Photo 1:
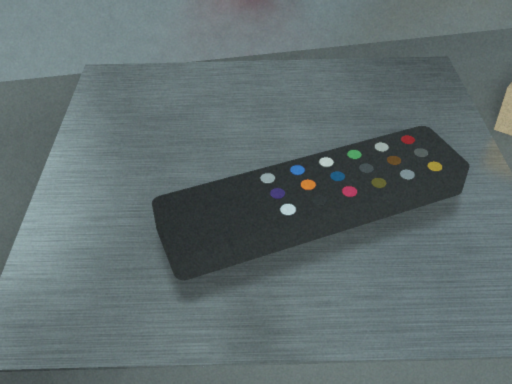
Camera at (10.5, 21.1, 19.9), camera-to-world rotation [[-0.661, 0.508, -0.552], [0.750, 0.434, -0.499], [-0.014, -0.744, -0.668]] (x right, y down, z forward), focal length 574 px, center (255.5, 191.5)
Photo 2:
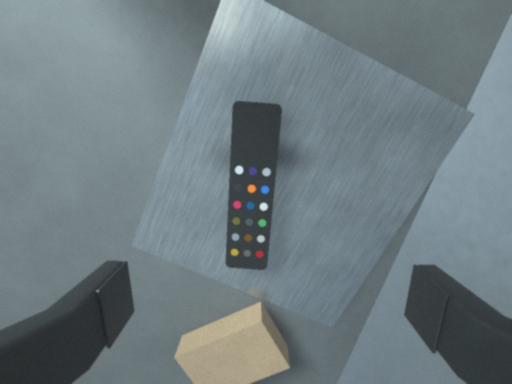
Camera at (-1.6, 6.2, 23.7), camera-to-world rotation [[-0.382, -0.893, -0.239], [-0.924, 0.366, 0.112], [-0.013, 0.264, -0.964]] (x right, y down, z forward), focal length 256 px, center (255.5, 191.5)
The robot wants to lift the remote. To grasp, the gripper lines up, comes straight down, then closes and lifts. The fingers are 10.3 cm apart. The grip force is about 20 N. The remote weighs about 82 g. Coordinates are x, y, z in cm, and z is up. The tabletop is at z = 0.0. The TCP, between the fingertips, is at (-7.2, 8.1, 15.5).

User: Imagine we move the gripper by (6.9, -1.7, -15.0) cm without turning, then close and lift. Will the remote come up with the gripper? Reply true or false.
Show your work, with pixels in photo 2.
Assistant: Open fingertips: (191, 109) and (310, 110)
Their height above the table: 0.4 cm
Way in: clear.
The fingers overlap it by 1.2 cm from their tips.
Width at the pads: 4.0 cm
Once gripped, the pads press on it head-on.
Weight: about 82 g
Center of mass: (251, 190), 7.1 cm horizontally from the middle of where it's gripped
The pads can hold that.
Answer: true

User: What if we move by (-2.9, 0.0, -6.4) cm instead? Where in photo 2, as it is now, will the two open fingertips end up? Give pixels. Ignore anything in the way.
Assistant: (202, 261) and (362, 263)

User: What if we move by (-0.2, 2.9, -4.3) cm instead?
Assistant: (124, 258) and (311, 260)

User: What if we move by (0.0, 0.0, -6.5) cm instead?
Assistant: (181, 221) and (349, 223)
